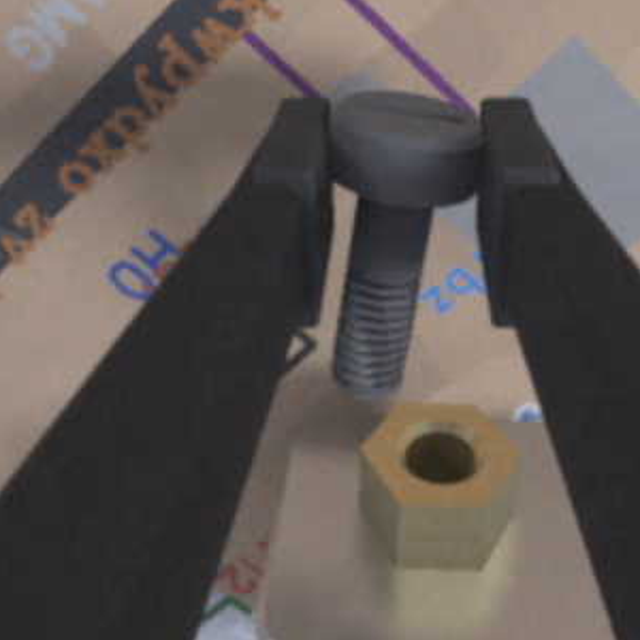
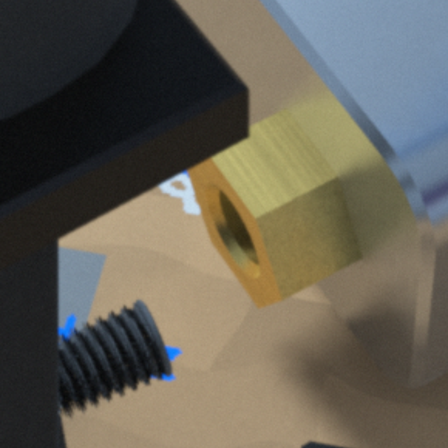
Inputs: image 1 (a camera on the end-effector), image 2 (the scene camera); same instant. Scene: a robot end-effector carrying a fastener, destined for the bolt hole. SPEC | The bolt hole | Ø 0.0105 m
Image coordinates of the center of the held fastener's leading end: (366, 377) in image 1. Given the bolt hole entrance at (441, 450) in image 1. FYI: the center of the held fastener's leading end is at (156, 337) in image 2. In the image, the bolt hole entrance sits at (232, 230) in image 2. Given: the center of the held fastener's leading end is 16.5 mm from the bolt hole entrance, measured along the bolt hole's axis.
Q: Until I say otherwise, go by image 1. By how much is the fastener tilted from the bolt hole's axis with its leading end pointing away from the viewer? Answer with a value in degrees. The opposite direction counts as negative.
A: -3
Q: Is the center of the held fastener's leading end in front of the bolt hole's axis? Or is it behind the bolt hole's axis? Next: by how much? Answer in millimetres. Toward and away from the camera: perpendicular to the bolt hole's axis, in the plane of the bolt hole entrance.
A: 5.6 mm in front
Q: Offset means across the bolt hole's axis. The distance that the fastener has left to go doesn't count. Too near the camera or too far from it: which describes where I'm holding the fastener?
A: Too near the camera.
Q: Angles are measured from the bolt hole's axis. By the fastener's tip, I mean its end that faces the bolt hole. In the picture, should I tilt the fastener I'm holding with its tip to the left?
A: No
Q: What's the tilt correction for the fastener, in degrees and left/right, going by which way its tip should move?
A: 7° right
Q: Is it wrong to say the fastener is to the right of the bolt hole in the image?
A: Yes
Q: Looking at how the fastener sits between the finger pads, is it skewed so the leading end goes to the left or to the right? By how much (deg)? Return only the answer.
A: 9° left
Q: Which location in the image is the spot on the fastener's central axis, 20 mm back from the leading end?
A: (389, 242)
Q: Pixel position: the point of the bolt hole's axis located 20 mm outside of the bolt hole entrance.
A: (449, 334)
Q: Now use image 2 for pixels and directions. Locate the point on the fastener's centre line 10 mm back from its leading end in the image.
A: (76, 370)
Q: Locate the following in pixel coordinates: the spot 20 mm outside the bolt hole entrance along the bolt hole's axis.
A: (88, 304)
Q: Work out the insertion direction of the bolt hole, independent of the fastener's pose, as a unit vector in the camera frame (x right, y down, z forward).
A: [0.86, -0.45, 0.25]
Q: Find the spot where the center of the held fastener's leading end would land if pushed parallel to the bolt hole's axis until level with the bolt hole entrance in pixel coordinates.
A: (279, 273)
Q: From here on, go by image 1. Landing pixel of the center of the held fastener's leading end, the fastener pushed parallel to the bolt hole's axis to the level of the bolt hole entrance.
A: (363, 475)
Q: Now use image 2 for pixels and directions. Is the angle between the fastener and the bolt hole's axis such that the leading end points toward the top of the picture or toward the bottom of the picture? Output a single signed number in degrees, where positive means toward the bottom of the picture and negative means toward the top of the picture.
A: 5
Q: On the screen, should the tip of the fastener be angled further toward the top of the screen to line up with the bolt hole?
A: Yes
